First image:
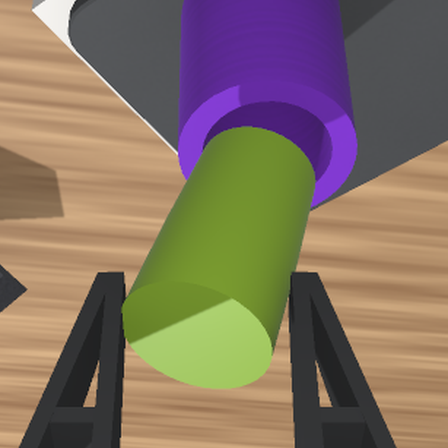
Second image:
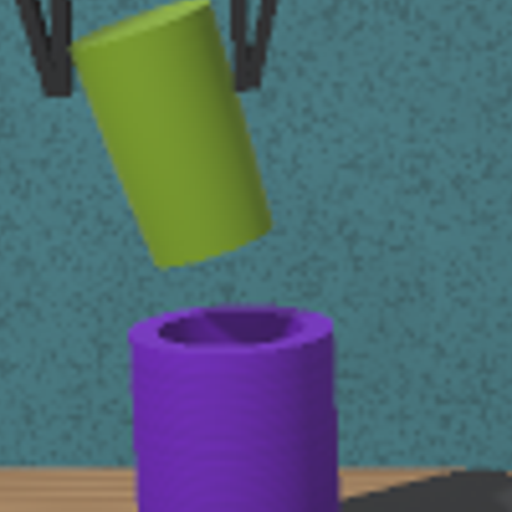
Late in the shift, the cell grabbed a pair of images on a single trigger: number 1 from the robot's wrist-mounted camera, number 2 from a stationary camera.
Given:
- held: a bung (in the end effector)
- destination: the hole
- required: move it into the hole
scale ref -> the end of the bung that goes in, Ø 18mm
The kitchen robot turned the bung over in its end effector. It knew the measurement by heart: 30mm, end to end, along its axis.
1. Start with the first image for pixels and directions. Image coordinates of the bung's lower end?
(257, 174)
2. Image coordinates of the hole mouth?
(267, 153)
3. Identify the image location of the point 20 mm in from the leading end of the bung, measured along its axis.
(218, 278)
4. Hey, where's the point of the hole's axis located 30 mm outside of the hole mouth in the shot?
(275, 310)
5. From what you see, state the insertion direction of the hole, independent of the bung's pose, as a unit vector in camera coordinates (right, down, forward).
[0.00, -0.78, 0.63]
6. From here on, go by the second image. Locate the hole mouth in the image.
(231, 328)
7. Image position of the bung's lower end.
(214, 244)
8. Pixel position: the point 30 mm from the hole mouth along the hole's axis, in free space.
(221, 95)
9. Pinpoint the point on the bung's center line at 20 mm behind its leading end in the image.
(164, 97)
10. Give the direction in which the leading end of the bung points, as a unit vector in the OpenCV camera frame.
[0.32, 0.93, 0.17]
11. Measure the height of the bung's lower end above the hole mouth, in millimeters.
9.9
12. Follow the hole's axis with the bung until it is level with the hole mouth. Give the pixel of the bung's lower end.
(217, 320)
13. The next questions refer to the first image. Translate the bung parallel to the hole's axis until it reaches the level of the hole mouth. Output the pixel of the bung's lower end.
(255, 126)
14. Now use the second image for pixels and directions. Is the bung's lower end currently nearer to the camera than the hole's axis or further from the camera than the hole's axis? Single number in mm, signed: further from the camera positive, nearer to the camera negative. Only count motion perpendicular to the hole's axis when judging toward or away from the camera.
5.0
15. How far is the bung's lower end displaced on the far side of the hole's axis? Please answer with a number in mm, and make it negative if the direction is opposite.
5.0
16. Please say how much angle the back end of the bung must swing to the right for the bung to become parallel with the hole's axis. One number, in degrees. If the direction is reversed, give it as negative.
16.0
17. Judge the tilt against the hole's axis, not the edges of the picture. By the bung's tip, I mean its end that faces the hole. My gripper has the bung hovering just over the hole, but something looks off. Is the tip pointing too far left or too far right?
Too far right.
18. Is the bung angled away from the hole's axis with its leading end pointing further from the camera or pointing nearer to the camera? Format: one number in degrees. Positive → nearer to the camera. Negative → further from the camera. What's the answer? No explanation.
1.1
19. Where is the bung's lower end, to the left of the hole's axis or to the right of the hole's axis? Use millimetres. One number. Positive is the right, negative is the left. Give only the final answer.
-1.7
